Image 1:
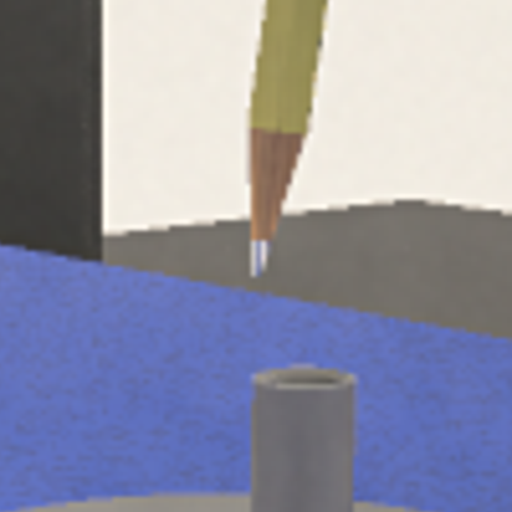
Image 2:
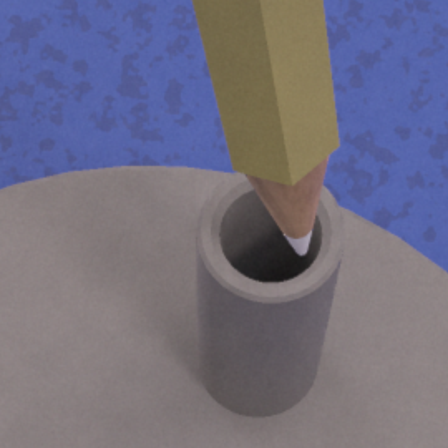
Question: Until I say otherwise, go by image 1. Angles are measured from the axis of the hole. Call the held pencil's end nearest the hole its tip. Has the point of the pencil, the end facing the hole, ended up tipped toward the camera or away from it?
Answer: Toward the camera
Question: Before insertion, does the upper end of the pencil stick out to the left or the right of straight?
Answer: right
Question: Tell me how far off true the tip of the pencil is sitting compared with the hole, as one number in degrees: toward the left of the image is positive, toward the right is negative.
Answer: 8°
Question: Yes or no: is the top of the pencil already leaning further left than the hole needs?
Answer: no
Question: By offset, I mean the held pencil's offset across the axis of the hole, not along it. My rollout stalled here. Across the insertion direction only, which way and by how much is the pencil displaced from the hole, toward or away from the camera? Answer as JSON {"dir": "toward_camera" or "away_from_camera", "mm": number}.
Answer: {"dir": "away_from_camera", "mm": 3.4}
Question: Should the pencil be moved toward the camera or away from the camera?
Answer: toward the camera
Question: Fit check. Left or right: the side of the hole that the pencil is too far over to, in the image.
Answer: Left
